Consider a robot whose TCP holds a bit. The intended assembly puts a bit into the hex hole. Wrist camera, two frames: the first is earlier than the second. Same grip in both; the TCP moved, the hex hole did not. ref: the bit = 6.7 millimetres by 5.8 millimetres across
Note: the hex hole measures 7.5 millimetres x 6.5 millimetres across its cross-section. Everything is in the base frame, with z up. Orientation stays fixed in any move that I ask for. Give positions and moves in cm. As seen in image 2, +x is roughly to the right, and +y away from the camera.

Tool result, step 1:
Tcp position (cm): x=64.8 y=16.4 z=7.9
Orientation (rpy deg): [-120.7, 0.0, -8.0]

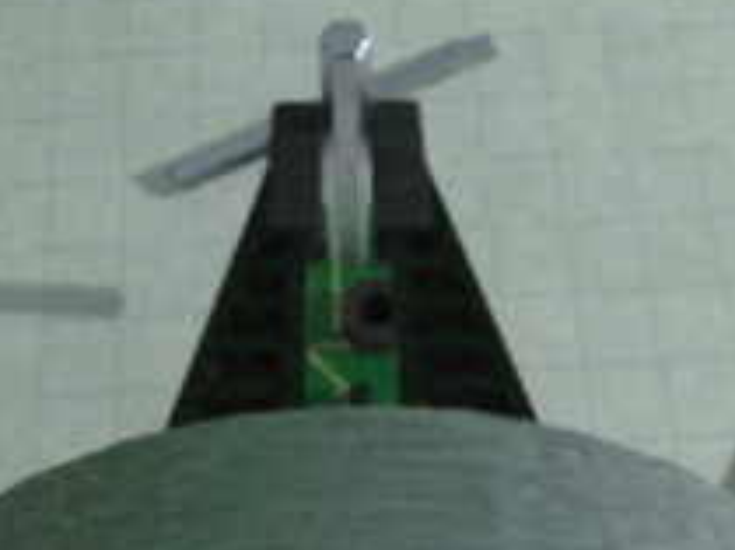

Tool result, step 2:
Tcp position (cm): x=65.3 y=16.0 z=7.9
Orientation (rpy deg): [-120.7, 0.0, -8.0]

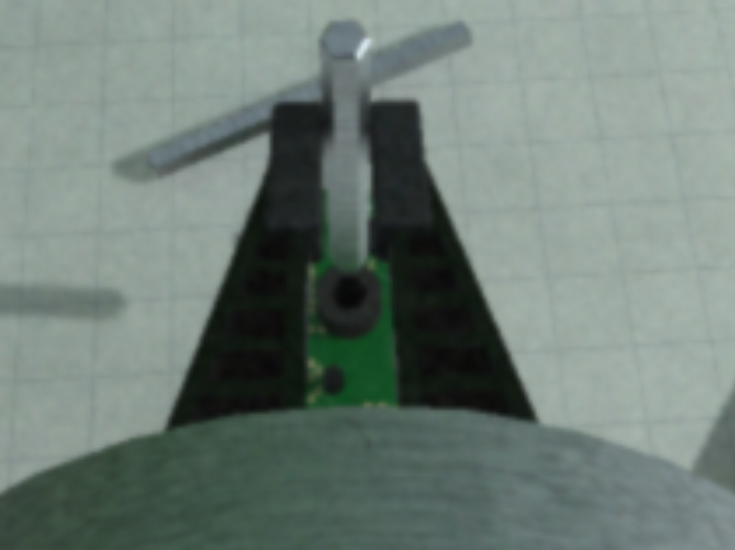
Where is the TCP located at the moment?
x=65.3 y=16.0 z=7.9
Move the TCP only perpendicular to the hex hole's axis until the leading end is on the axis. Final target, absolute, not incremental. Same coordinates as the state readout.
x=65.3 y=16.0 z=7.9
